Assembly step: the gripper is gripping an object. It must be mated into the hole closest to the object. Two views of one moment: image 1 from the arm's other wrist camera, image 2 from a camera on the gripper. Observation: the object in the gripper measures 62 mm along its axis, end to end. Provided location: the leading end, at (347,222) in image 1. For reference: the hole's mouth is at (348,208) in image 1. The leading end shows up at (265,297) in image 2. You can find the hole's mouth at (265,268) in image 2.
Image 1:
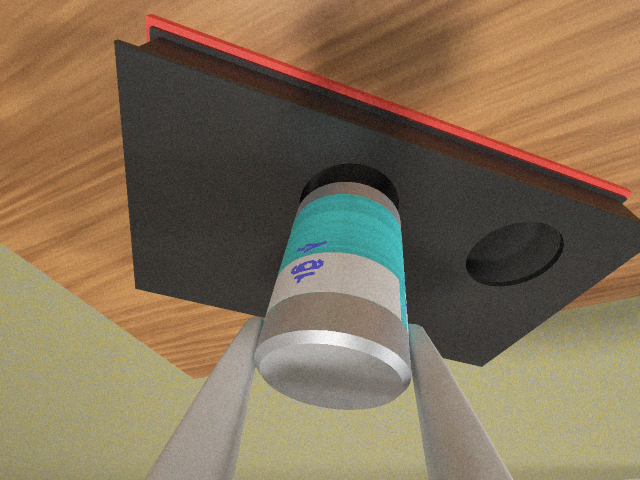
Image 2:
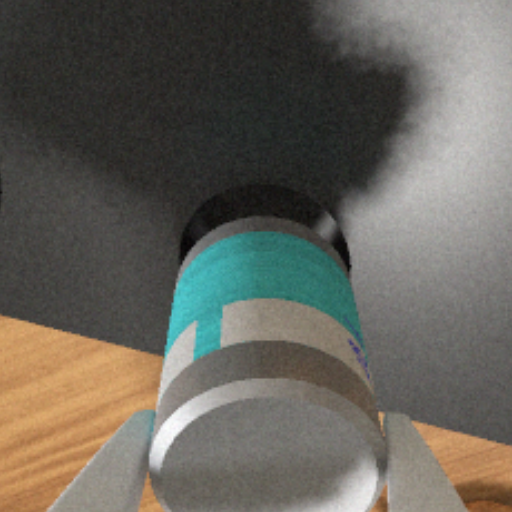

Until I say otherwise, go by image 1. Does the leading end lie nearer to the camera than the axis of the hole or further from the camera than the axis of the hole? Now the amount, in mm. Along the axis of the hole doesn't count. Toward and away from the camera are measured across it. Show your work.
Image 1: leading end at (347,222), hole at (348,208)
Image 2: leading end at (265,297), hole at (265,268)
Let g be the gap along the axis, d the offset away from image 1's camera, and s the offset to the right in image 1
s ≈ -0.6 mm
In image 1 it looks 5.7 mm out along the axis: 0.58 g + 0.81 d = 5.7
In image 2 it looks 6.2 mm out along the axis: 0.49 g - 0.84 d + 0.24 s = 6.2
Solving: g = 11.2 mm, d = -1.0 mm
Final answer: Nearer, 1.0 mm
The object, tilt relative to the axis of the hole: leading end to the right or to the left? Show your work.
Leading end at (347,222)
50 mm back along its center line: (334,338)
If it were straight, that would be at (350,337)
The difference has a component of 16.6 px to the left
At about 3.67 px/mm, that's 16.6 / 3.67 = 4.5 mm
Its tail end leans asin(4.5 / 50) = 5° that way, so its leading end points to the right
Final answer: Right
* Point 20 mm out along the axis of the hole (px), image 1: (349,239)
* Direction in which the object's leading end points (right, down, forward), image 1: [0.13, -0.68, 0.72]
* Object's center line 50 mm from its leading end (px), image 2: (269,437)
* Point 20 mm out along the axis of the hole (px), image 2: (258,314)
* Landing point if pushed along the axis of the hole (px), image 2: (268,272)
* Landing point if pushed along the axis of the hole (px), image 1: (347,205)
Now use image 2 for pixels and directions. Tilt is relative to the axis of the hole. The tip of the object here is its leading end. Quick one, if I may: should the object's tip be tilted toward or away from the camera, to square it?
Toward
